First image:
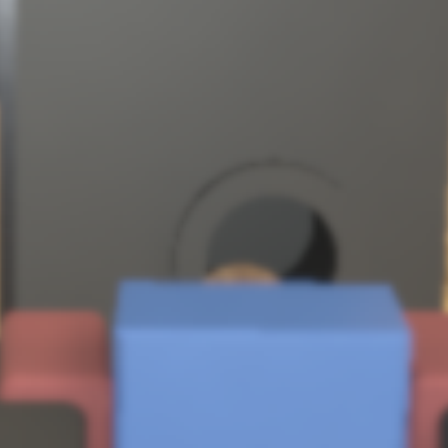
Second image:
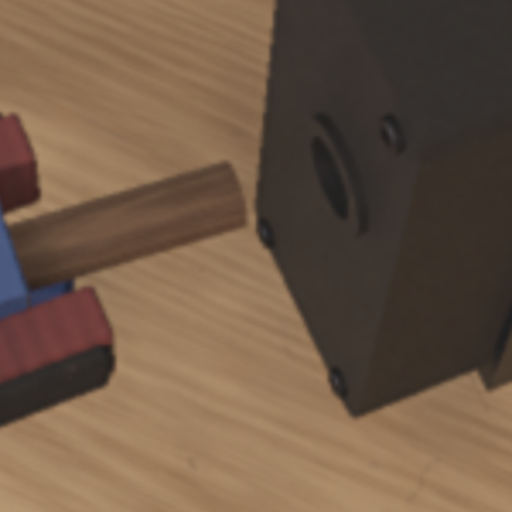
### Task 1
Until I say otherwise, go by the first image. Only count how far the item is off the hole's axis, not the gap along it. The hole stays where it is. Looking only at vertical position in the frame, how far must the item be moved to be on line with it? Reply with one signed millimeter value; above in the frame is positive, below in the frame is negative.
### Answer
+2.7 mm
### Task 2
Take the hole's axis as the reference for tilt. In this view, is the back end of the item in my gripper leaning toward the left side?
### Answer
Yes
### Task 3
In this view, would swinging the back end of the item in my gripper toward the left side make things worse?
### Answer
Yes
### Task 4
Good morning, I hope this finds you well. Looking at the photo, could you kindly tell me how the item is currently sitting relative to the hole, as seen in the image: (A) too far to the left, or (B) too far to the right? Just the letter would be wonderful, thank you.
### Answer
A
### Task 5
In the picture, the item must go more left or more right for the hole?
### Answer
More right
